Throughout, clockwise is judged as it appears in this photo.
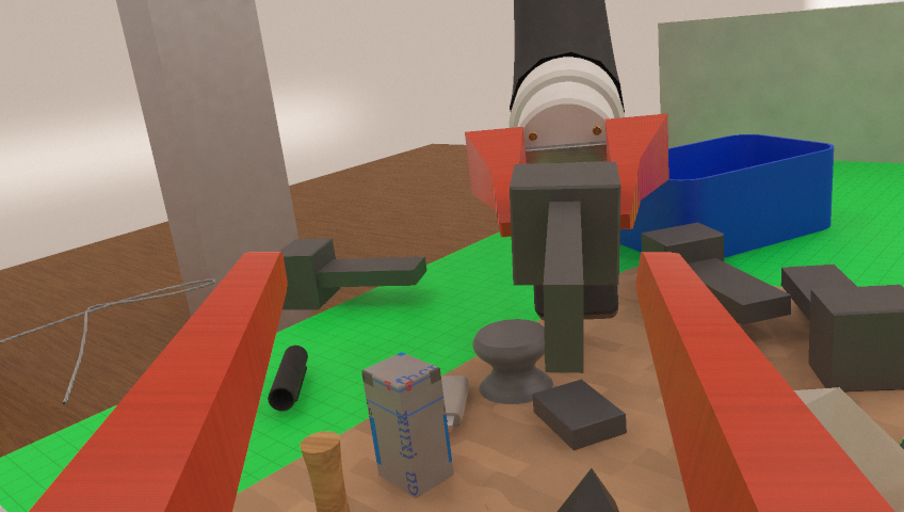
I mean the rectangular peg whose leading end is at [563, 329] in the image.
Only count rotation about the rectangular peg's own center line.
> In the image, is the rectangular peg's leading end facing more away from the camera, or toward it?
Toward

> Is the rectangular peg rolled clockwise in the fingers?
Yes
